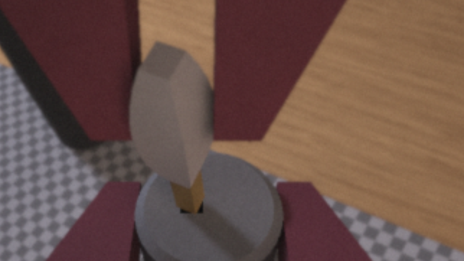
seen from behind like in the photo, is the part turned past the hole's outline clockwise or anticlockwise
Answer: clockwise

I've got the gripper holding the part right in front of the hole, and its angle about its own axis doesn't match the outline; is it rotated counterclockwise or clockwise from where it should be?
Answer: It's rotated 25° clockwise from where it should be.

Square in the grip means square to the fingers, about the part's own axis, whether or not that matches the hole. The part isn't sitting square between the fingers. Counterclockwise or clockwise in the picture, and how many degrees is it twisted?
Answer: Clockwise, 25°

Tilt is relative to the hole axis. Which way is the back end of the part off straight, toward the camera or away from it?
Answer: Toward the camera, by 7°.

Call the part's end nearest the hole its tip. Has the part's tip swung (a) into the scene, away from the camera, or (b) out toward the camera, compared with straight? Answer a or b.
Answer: a

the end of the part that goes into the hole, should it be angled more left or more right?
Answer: left

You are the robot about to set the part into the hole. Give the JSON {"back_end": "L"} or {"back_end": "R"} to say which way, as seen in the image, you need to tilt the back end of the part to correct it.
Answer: {"back_end": "R"}
